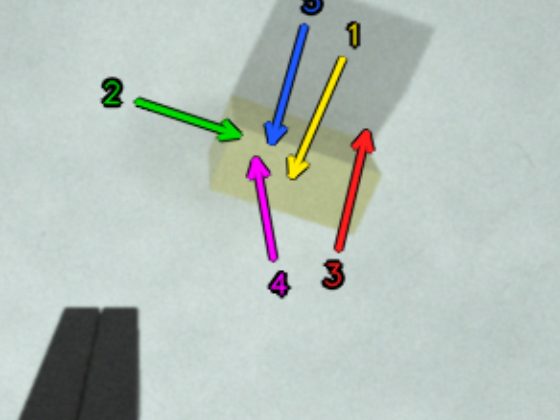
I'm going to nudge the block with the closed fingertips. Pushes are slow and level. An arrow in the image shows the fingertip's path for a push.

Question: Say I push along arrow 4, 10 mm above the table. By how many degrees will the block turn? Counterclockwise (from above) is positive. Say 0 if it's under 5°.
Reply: -23

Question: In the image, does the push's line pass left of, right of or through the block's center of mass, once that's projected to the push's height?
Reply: Left of it

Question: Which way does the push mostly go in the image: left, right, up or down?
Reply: up
